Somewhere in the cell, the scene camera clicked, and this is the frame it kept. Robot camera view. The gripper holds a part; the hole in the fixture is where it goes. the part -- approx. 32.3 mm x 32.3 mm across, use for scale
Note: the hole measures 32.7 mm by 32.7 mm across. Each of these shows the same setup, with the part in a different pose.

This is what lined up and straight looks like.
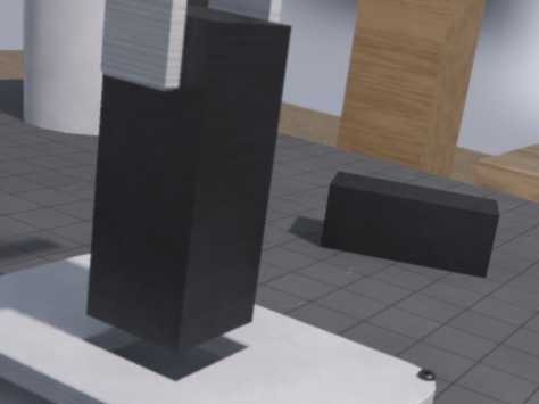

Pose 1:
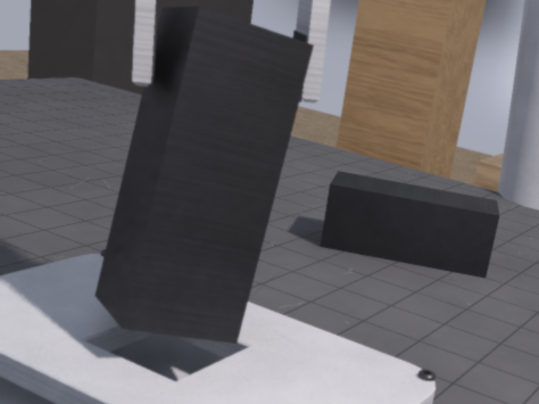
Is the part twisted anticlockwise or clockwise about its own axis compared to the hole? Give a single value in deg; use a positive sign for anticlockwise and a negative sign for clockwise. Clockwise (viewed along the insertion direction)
-34
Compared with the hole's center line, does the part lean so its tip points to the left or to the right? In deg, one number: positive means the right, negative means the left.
-8
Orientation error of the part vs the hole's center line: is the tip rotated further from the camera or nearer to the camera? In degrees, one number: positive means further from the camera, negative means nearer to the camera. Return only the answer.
-10
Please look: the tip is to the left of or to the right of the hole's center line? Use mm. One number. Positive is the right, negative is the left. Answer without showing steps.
-2
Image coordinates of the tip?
(164, 319)
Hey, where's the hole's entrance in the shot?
(169, 342)

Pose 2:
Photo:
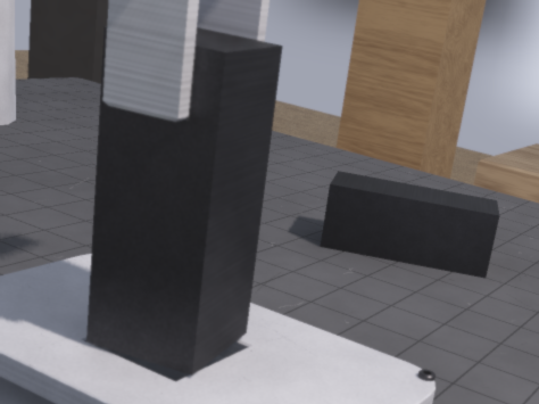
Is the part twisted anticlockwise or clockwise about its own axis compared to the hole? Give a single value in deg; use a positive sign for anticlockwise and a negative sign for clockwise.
+10
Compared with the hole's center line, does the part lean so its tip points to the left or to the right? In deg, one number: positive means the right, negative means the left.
0
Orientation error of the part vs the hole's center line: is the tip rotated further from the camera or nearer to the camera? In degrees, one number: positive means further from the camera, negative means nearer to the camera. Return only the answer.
+1
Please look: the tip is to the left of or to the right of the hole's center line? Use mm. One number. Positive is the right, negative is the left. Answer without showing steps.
0
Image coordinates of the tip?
(169, 337)
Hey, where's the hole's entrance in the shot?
(169, 342)

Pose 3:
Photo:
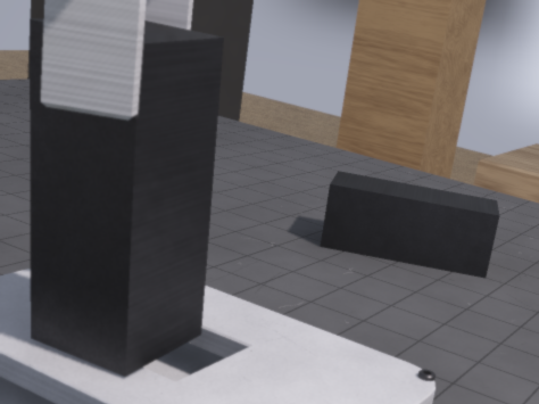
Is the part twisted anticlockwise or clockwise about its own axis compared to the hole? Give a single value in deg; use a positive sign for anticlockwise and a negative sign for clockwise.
+3
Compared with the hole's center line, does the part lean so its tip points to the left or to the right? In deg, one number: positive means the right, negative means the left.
+2
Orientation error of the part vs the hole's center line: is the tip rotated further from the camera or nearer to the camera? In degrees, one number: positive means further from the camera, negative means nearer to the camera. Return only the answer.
+2
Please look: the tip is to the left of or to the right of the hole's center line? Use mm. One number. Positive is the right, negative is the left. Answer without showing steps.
-14
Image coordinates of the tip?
(118, 336)
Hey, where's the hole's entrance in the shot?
(169, 342)

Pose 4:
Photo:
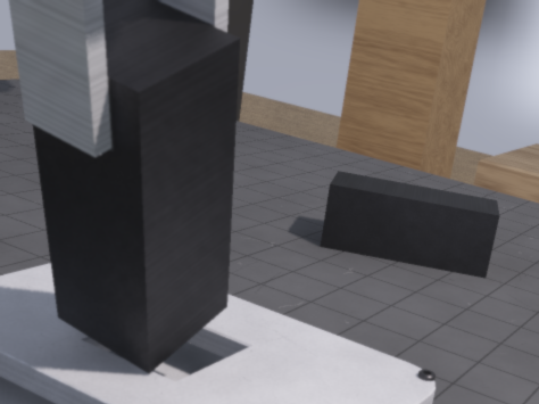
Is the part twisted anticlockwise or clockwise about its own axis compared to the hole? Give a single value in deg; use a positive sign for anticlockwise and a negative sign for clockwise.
+1
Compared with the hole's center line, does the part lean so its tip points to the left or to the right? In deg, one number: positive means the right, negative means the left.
+5
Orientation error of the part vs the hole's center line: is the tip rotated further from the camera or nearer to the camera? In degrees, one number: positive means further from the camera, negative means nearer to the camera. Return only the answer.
+22
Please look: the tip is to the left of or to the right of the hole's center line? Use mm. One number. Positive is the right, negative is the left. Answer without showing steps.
-7
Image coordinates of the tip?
(144, 312)
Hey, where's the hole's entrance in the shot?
(169, 342)

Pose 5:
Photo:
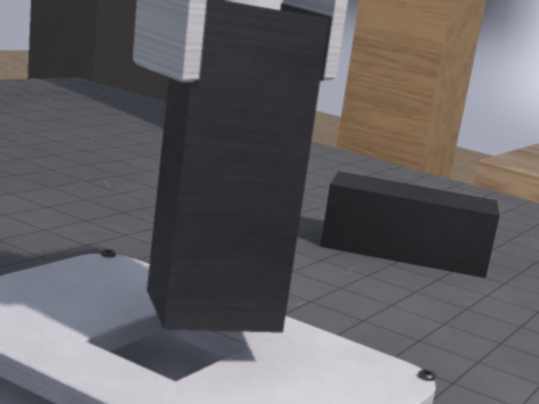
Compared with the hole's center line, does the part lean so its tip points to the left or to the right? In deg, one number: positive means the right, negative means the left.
0
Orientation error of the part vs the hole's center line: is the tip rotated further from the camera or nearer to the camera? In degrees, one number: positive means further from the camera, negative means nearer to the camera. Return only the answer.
-4
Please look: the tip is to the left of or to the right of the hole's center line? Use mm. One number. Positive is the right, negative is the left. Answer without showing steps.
+11
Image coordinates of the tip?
(212, 310)
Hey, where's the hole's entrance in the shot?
(169, 342)

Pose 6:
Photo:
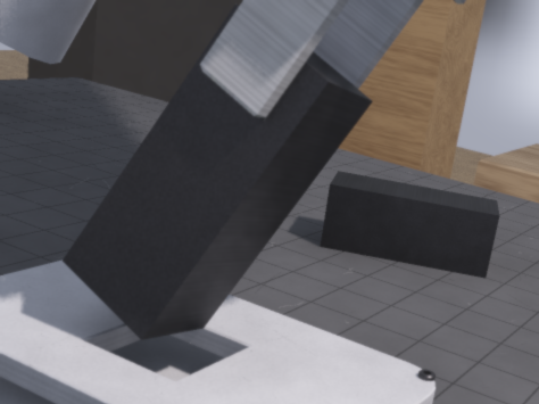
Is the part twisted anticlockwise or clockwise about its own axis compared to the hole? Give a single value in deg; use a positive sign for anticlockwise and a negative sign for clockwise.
+4
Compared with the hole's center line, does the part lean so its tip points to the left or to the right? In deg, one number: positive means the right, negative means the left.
-27
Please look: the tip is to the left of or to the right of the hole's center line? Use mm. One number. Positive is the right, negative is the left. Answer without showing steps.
-10
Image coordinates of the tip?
(136, 296)
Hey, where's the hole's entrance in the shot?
(169, 342)

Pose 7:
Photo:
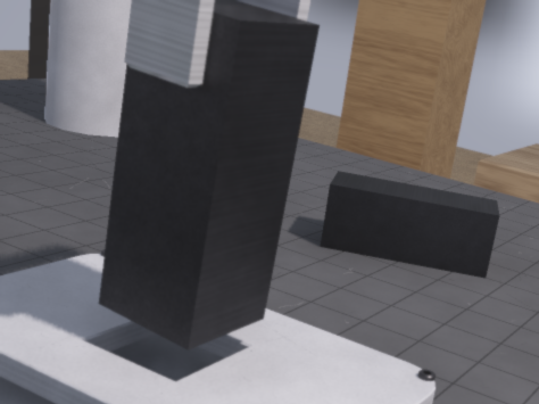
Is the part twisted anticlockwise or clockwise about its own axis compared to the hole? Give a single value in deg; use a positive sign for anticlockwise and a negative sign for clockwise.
-2
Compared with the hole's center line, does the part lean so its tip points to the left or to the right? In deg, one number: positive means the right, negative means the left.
-2
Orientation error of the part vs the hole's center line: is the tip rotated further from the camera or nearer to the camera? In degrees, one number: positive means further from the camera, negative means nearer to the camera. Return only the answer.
+2
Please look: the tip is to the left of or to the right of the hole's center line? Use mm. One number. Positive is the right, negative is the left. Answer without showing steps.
+3
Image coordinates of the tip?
(183, 311)
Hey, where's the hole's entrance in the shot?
(169, 342)
